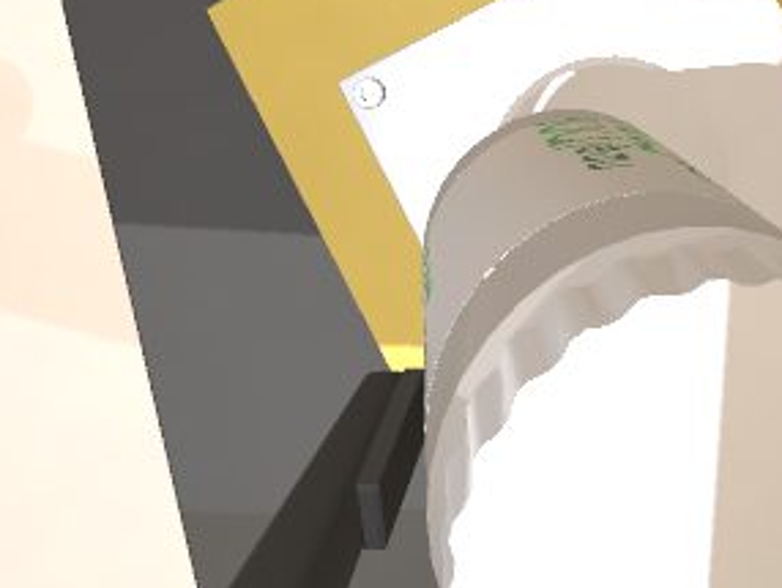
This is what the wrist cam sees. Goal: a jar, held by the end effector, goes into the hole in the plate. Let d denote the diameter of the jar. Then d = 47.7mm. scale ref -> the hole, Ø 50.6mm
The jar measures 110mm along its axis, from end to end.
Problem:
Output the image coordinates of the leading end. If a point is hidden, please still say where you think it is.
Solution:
(563,242)
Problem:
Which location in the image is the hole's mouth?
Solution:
(610,181)
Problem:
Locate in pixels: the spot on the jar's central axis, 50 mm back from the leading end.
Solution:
(609,329)
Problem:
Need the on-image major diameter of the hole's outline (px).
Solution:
234 px
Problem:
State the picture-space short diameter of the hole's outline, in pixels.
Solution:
232 px
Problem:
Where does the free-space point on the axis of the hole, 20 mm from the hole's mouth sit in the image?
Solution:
(601,198)
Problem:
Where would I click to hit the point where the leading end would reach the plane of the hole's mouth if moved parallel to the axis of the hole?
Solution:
(592,196)
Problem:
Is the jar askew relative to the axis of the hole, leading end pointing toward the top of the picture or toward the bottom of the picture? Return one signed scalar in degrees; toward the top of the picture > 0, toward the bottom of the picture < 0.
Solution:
1.0
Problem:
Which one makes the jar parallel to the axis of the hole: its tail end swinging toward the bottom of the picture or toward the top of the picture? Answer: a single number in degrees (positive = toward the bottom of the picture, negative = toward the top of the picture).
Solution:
-1.0
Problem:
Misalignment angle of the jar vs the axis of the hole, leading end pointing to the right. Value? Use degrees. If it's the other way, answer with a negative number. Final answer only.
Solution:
-14.8
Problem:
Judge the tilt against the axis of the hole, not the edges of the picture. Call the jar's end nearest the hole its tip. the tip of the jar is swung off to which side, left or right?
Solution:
left
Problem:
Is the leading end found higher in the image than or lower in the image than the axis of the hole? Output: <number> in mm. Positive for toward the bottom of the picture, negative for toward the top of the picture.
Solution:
3.1
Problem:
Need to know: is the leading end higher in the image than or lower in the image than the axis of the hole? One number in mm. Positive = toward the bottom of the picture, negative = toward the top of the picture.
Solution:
3.1
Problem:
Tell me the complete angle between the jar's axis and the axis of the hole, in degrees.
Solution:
14.9°
